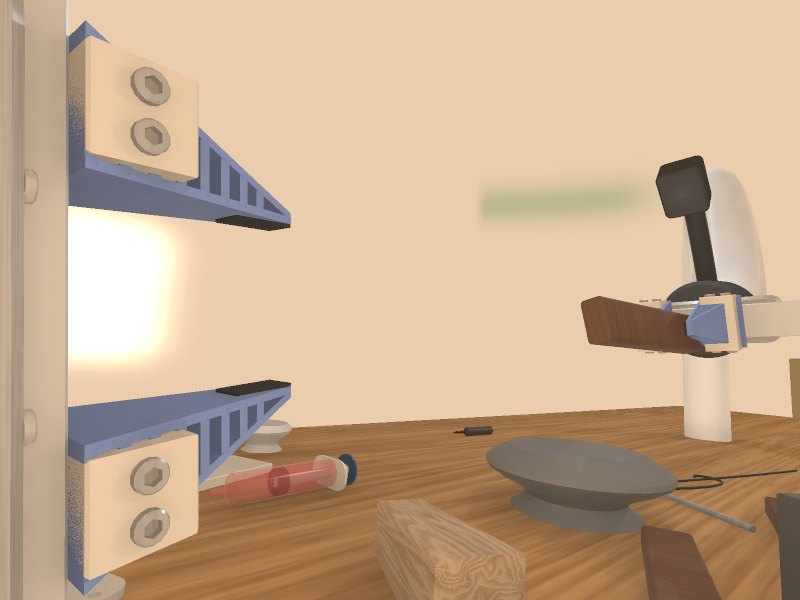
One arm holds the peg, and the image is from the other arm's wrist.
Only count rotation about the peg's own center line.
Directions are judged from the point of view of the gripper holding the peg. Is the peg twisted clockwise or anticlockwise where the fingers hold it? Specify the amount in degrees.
clockwise, 10°
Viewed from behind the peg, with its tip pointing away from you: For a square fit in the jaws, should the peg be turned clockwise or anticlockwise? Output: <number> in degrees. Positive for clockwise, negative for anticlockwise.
-10
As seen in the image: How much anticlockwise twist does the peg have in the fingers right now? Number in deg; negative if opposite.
10
